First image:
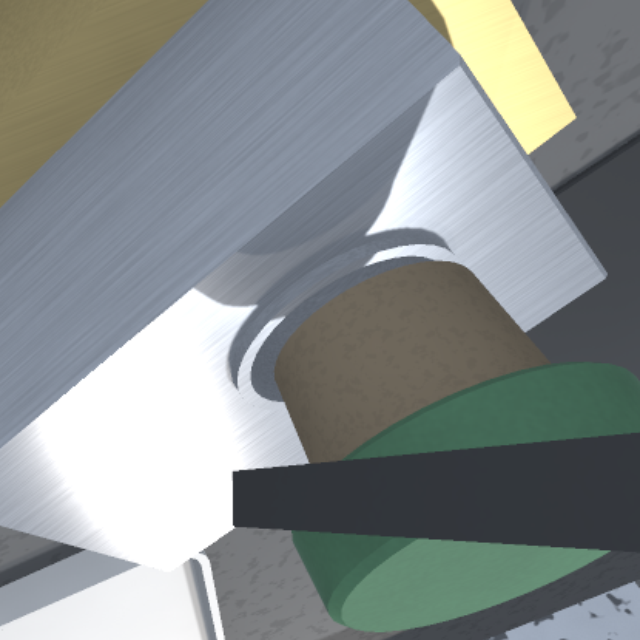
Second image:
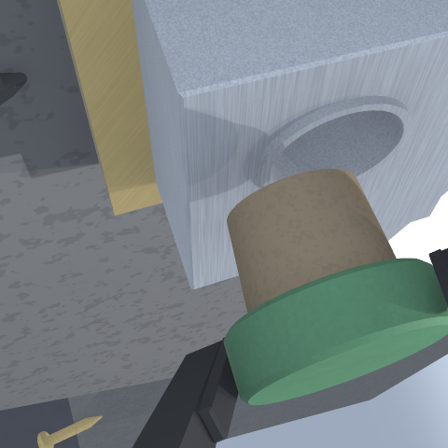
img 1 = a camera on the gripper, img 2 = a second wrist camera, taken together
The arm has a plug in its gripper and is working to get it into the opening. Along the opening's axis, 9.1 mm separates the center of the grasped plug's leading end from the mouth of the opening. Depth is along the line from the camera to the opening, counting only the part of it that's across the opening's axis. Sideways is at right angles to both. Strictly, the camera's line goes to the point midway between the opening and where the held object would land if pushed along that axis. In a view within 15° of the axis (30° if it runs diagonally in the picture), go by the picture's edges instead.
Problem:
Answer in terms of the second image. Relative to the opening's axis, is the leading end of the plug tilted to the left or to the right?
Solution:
right
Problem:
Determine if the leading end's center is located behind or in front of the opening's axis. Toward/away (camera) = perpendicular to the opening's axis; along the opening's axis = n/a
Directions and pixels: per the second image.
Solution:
in front
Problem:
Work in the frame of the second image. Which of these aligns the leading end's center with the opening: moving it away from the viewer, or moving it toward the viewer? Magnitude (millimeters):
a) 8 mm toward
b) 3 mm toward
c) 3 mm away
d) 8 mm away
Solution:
d
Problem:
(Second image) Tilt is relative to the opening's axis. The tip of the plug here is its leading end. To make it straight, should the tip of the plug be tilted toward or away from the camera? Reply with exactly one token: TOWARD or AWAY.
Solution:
AWAY
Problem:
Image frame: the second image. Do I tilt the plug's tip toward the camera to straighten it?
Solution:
No.
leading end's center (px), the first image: [373, 335]
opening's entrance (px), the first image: [347, 334]
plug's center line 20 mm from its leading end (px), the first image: [458, 474]
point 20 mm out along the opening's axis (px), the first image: [430, 452]
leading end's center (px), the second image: [292, 202]
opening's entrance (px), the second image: [337, 153]
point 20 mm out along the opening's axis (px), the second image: [379, 245]
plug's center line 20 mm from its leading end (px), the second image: [330, 308]
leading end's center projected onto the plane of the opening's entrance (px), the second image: [275, 160]
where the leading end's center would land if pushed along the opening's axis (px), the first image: [334, 281]
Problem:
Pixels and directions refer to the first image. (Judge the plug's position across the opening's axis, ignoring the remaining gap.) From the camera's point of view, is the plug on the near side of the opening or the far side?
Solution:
The near side.
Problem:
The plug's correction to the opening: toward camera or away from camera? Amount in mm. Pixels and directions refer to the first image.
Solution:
Away from camera, 13 mm.
